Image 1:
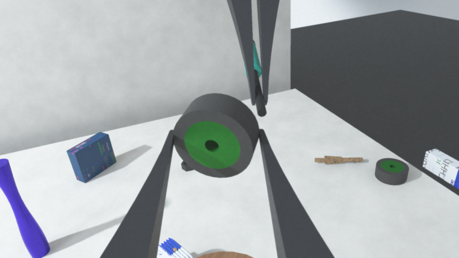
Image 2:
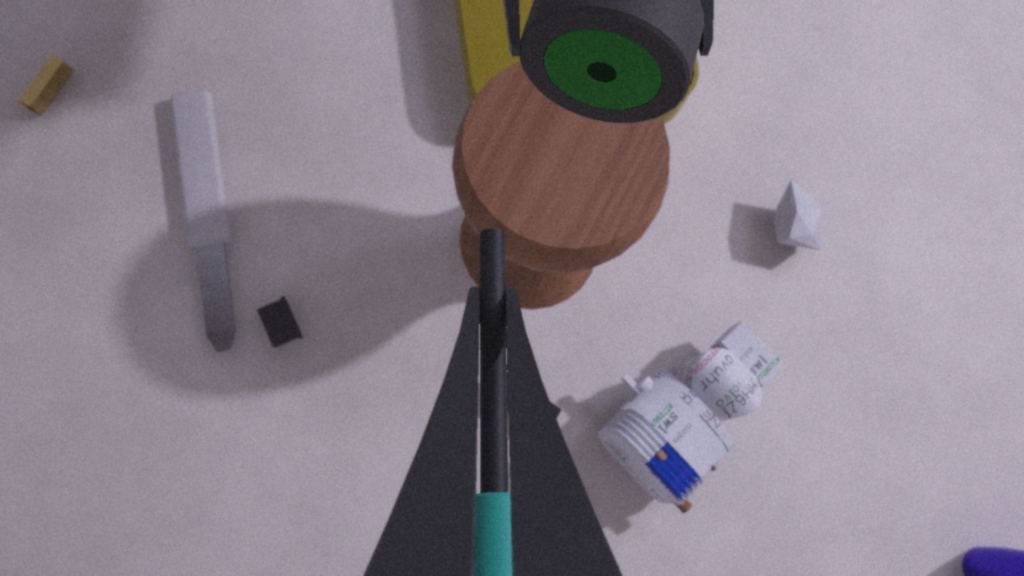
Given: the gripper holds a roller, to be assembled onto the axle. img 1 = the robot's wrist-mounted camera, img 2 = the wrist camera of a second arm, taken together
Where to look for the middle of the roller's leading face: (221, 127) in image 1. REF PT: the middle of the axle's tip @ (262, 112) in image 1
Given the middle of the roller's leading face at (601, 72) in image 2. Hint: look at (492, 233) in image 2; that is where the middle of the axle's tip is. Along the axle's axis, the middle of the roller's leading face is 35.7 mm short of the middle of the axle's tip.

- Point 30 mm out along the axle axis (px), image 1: (267, 140)
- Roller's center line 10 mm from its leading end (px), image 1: (216, 137)
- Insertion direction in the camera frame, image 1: [-0.03, -0.57, 0.82]
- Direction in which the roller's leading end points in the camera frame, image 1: [0.26, -0.55, 0.79]
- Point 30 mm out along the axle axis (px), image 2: (491, 124)
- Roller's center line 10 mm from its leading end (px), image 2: (611, 39)
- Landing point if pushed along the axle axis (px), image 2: (610, 208)
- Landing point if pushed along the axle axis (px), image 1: (220, 94)

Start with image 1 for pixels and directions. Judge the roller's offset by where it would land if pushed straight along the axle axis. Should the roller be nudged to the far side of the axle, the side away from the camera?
Yes

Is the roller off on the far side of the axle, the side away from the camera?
No

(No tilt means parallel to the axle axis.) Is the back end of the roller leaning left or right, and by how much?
Left, 17°

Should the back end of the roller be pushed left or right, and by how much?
Right, 17°
